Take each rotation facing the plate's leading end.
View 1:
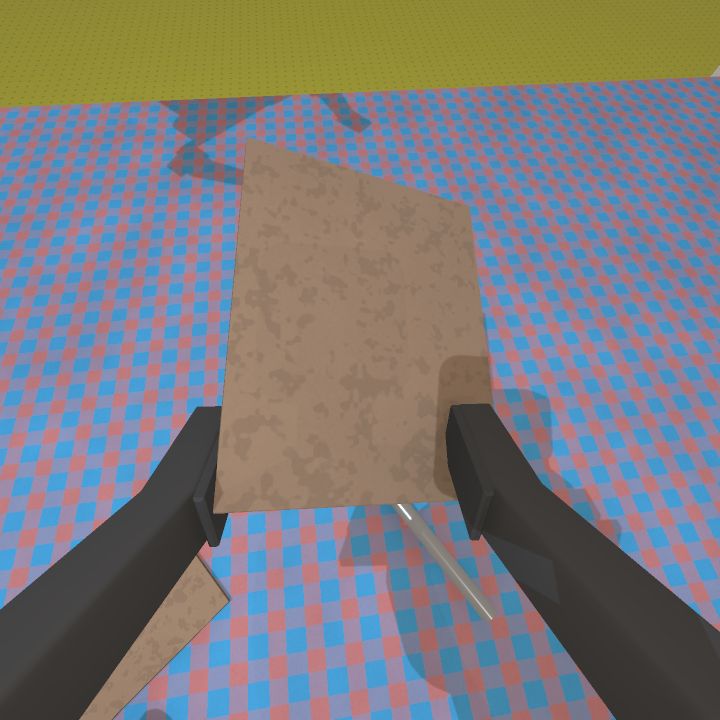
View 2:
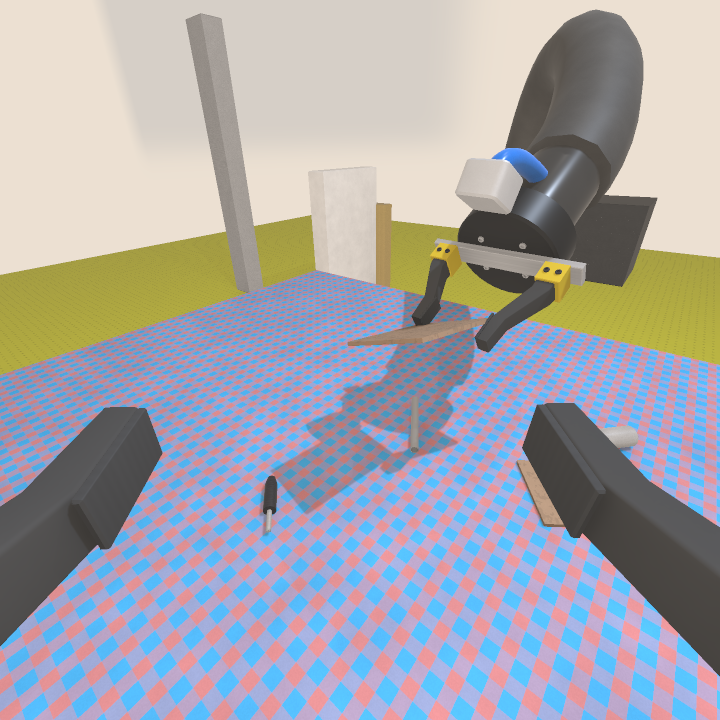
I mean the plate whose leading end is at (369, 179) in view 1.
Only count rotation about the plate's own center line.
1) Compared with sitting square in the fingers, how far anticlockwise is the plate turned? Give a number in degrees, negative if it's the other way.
21
